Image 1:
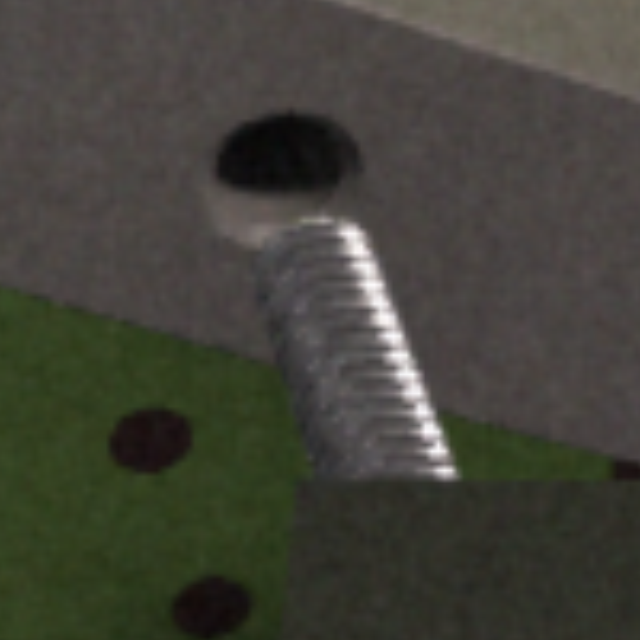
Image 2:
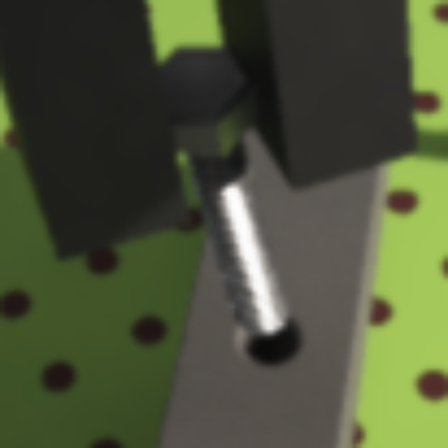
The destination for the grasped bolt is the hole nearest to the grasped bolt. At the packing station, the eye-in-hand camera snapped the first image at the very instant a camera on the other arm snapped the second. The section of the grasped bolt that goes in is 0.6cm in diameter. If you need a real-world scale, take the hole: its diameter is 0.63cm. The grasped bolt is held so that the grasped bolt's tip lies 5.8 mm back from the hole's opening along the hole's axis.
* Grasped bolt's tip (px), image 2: [261, 314]
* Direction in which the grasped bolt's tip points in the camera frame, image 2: [0.16, 0.53, 0.83]
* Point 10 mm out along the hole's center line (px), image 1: [328, 299]
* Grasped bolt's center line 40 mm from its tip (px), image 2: [196, 85]
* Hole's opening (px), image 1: [281, 180]
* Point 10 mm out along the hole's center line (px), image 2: [266, 290]
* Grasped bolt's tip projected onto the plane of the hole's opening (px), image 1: [285, 193]
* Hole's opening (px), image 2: [268, 338]
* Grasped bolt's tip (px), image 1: [311, 260]
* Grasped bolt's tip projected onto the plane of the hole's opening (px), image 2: [263, 341]

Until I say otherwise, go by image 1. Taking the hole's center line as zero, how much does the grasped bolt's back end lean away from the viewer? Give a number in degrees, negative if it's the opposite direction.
6.8

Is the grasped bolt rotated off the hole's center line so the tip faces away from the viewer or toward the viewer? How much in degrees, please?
Toward, 6.8°
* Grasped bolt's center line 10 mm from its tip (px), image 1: [361, 406]
